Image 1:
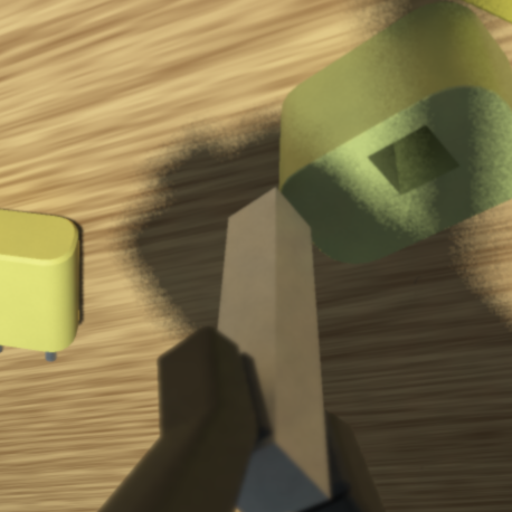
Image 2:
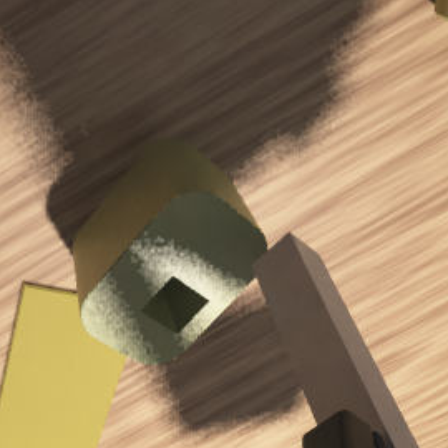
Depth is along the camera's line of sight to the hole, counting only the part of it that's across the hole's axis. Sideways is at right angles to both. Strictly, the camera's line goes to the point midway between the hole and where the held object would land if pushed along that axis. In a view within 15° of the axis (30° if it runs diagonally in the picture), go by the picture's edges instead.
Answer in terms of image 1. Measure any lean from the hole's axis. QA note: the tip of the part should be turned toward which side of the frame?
Right
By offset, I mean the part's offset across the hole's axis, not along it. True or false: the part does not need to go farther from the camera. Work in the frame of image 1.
True
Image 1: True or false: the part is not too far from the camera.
False
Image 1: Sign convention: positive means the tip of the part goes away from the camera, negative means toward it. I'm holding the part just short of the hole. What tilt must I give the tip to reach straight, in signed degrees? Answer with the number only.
-11.5
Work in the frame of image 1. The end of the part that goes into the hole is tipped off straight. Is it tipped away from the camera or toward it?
away
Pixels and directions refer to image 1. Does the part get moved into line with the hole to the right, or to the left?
right
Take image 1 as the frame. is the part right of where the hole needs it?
no
